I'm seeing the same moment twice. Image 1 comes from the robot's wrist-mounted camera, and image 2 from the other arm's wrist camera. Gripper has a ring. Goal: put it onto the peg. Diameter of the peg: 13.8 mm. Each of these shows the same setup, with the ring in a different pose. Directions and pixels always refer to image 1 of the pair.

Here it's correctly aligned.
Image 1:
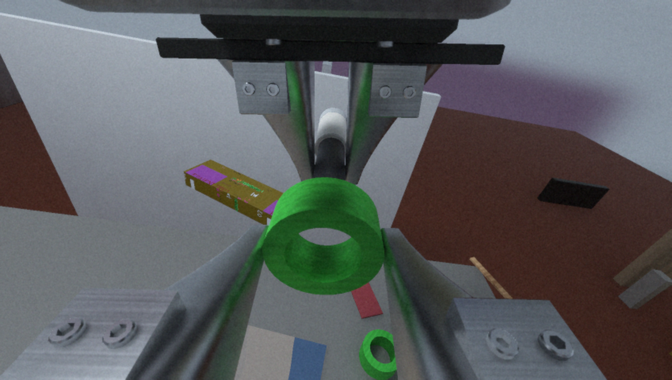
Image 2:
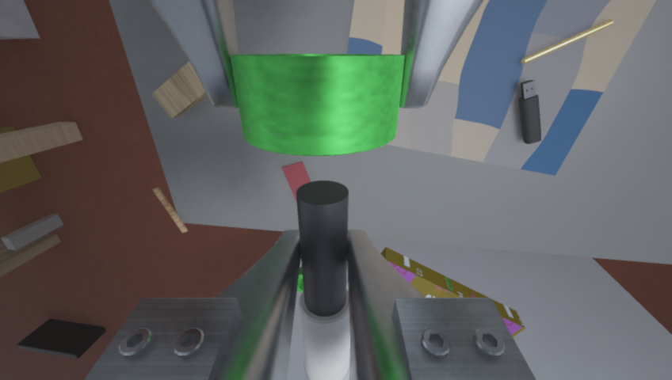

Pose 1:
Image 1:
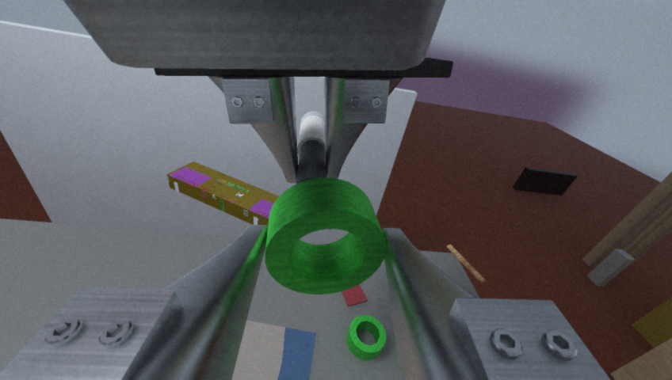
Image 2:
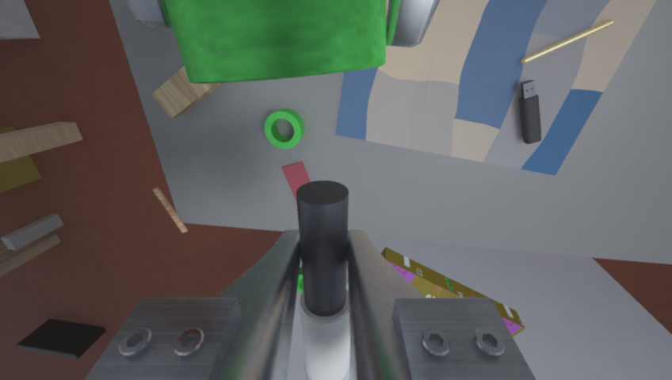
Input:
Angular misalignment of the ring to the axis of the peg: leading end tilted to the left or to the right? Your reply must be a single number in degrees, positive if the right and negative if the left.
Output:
-4
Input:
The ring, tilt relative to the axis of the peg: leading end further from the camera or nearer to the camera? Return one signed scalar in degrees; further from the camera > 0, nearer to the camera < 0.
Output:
-1
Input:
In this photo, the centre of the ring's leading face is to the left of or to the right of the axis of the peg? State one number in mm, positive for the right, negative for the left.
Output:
4.5
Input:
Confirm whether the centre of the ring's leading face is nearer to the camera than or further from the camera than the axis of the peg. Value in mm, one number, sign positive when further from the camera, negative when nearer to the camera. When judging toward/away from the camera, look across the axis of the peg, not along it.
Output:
-8.0
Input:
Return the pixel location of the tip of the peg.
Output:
(310, 191)

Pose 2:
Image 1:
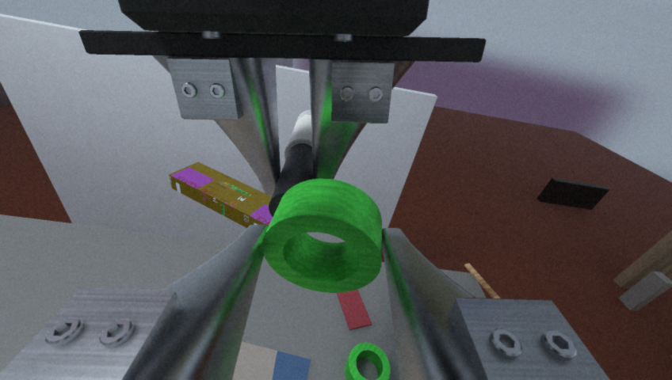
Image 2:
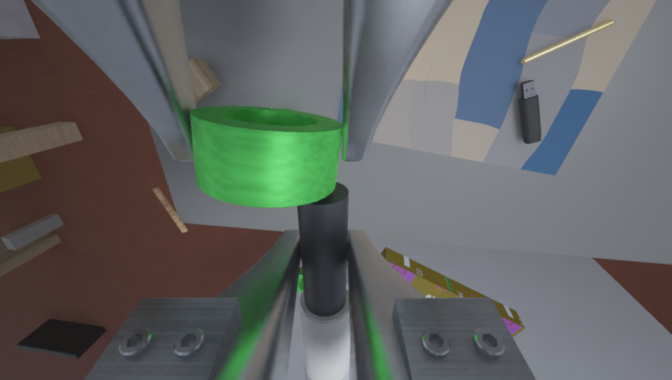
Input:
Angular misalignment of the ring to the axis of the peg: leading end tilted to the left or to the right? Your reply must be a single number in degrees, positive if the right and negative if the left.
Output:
6
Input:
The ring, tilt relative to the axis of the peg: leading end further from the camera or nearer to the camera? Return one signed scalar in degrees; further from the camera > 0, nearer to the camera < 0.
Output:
-6
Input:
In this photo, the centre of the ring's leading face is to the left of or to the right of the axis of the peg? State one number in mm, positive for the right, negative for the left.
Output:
14.0
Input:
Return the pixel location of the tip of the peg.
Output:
(289, 209)

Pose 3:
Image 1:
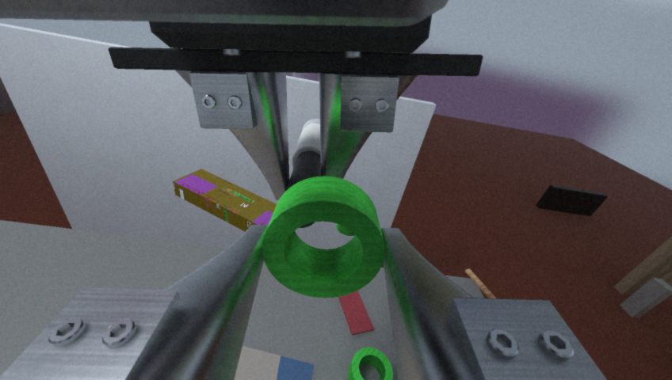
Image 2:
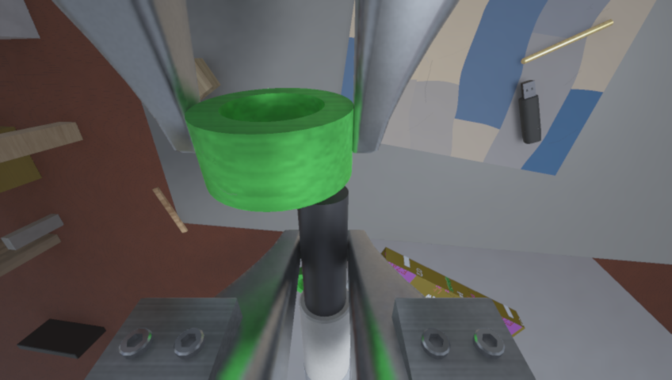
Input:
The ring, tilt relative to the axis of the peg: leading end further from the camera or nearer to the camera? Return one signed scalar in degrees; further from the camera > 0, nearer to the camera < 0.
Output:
5
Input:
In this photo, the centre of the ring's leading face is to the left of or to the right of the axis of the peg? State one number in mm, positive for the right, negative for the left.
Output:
9.7
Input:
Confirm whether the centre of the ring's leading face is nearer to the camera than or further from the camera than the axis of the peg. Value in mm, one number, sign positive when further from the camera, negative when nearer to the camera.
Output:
-2.4
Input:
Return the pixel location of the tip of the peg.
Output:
(299, 213)

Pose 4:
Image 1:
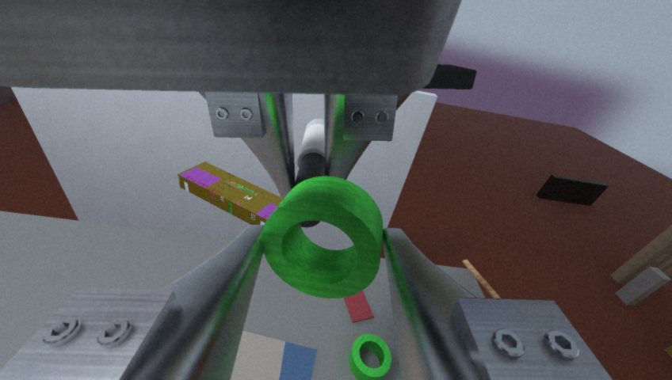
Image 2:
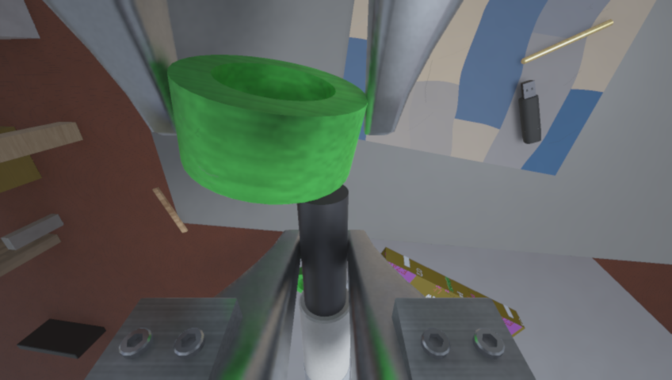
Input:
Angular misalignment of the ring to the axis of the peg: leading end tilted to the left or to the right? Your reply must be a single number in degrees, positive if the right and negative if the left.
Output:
12
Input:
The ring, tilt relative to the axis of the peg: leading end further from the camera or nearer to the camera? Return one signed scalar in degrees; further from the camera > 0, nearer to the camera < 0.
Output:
6
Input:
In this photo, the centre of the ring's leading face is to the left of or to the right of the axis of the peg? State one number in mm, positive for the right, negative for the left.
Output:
9.7
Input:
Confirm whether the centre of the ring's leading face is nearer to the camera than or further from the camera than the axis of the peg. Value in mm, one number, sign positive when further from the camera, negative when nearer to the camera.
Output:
-7.8
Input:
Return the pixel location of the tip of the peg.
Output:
(305, 214)
